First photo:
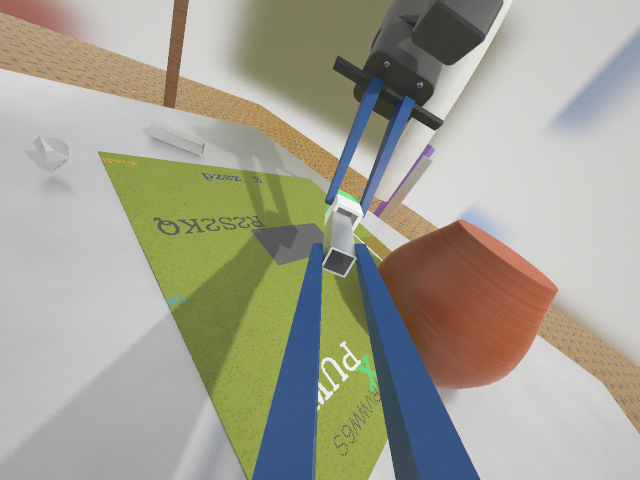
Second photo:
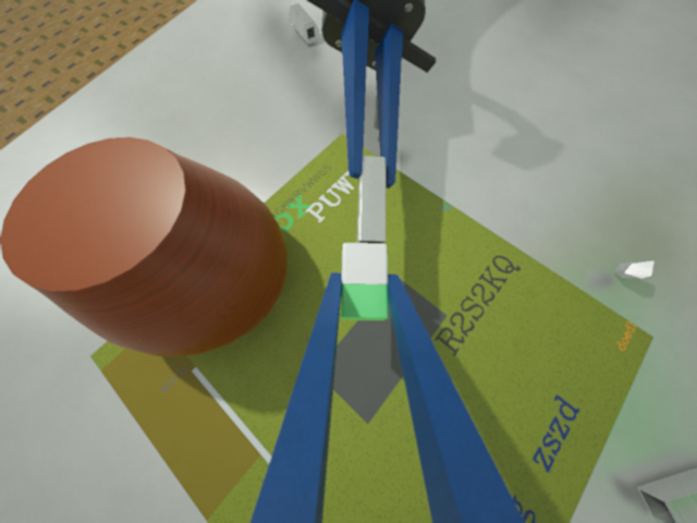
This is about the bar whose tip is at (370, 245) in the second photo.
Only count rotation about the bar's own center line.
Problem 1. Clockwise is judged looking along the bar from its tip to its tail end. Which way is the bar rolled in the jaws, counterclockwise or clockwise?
counterclockwise
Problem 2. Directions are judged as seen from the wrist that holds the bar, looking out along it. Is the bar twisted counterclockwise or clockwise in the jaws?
clockwise
